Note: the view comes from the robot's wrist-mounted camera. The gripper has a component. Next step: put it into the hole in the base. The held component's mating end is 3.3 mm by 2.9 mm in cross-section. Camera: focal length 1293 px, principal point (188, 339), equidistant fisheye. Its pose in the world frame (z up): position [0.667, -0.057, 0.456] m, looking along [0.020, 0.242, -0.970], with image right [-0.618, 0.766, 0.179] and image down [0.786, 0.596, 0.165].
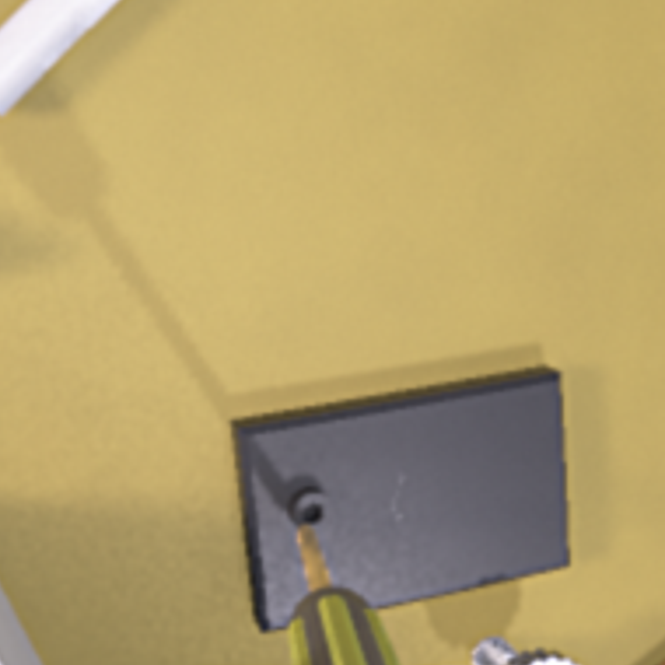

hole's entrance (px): (313, 514)
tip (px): (305, 533)
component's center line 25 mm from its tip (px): (314, 565)
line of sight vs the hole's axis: 23 degrees
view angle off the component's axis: 12 degrees
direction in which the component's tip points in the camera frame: [0.03, -0.05, 1.00]
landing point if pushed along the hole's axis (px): (303, 530)
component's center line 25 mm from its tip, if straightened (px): (348, 582)
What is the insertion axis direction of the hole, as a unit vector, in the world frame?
[0.00, 0.00, -1.00]
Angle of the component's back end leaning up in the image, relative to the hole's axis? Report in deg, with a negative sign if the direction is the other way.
7
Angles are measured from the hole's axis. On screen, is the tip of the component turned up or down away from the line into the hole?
down
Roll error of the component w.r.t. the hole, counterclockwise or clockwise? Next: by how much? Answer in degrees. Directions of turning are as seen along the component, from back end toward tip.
Hard to tell from this view: probably between 40 degrees clockwise and 5 degrees counterclockwise. A closer look or another angle would help.
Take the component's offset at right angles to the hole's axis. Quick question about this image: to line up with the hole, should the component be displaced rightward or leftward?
It should be displaced rightward.
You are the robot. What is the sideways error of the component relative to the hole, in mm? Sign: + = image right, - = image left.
-2 mm
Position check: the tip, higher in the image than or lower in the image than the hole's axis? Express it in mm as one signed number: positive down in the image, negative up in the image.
3
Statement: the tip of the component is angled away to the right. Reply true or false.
true
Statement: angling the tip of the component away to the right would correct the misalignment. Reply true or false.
false
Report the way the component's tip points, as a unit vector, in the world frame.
[-0.04, 0.24, -0.97]
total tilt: 14 degrees
